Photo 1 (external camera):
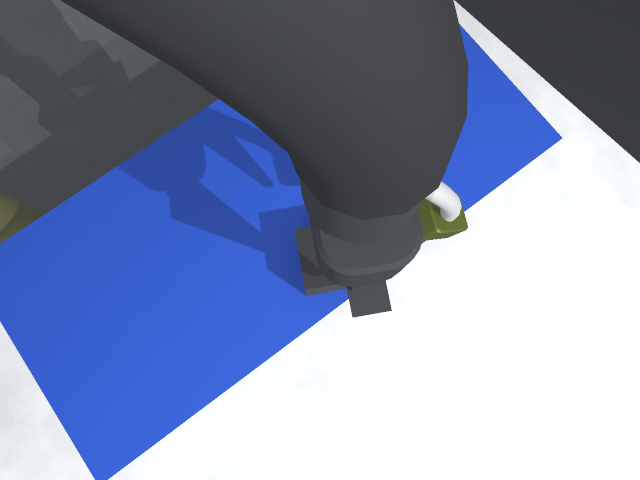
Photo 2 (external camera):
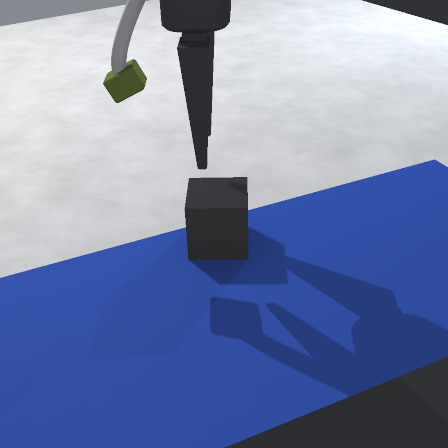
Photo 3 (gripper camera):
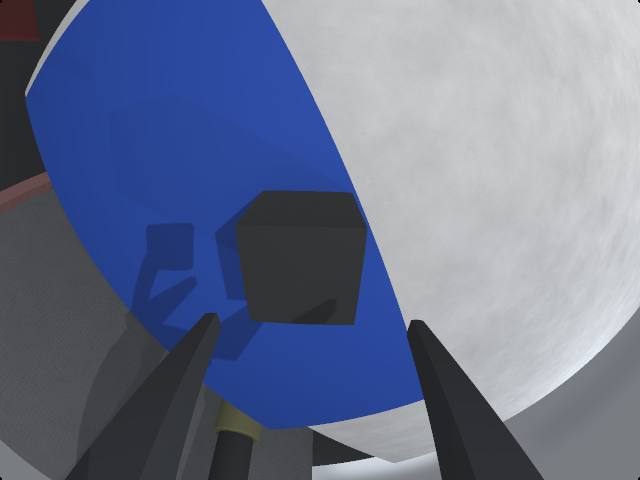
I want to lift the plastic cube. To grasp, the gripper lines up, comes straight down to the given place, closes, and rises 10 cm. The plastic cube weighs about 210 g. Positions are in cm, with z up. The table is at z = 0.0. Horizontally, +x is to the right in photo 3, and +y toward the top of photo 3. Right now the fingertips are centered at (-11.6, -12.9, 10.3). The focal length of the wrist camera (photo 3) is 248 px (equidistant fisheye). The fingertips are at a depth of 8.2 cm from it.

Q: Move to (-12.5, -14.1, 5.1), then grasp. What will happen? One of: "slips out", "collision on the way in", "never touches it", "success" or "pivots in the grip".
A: success

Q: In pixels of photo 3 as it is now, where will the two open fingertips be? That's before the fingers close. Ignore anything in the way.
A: (239, 269) and (362, 274)

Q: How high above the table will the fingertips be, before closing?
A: 5.1 cm

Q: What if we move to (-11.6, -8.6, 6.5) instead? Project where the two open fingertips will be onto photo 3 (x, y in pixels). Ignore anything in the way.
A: (232, 176) and (398, 181)

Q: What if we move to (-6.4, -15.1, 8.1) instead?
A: (353, 321) and (476, 314)
